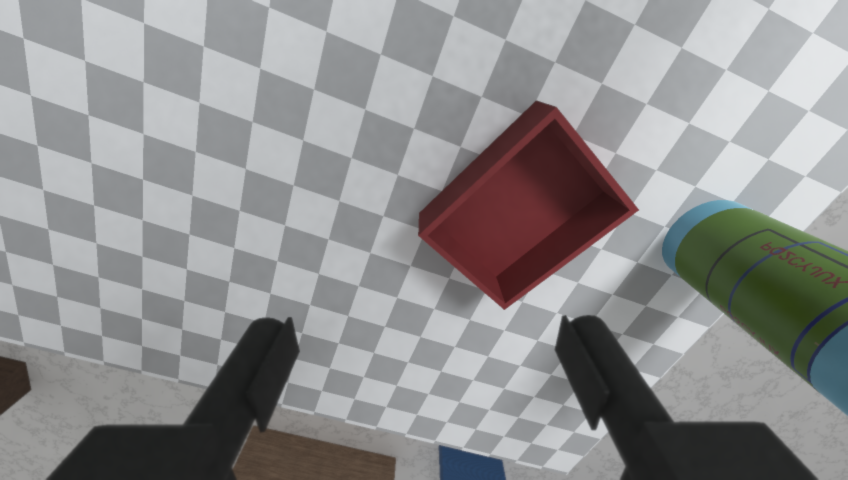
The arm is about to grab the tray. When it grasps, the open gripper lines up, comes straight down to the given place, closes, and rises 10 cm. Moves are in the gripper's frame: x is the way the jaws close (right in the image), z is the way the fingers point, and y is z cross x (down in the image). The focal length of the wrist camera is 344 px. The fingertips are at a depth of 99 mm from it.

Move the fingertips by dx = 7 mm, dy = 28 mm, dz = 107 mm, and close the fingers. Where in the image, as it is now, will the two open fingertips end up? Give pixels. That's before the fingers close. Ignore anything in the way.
(375, 245) and (500, 244)

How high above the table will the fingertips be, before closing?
42 mm

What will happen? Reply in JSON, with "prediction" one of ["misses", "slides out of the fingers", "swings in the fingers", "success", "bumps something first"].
{"prediction": "misses"}

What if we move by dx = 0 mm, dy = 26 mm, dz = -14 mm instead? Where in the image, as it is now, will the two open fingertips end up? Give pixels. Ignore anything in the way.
(296, 437) and (559, 436)

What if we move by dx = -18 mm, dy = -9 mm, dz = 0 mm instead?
(226, 309) and (498, 307)

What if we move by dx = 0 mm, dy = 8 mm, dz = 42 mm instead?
(333, 277) and (518, 276)

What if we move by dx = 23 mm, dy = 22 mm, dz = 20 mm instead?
(387, 343) and (592, 341)
